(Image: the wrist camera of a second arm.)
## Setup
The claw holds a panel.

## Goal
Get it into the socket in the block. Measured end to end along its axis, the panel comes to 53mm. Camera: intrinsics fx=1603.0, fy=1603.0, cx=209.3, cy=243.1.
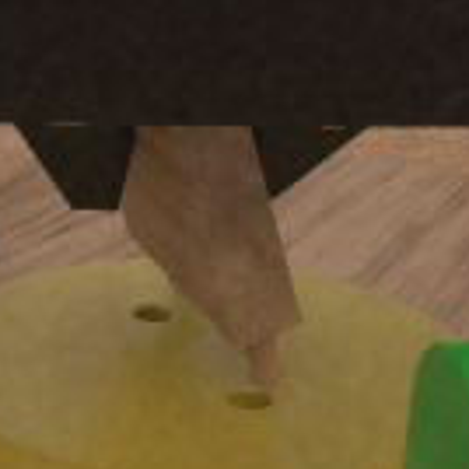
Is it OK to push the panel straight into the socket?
Not yet. Tilt the panel's upper end 18° right and 9° away from the camera, pivoting on its lower end. Turn it 4° counterclockwise, as seen from its upper end. Move the panel 3.6 mm left and 5.9 mm toward the camera. Then slide it straight in.
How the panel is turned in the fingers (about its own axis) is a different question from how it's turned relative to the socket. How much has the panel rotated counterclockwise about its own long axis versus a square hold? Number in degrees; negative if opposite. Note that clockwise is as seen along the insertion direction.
10
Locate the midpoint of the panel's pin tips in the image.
(226, 330)
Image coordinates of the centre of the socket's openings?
(198, 353)
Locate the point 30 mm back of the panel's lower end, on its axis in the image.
(167, 135)
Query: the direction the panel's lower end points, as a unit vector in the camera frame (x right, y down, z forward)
[0.25, 0.85, 0.45]
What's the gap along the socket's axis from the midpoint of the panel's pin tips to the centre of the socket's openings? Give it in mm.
1.1 mm
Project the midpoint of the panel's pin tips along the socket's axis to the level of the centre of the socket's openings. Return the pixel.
(225, 337)
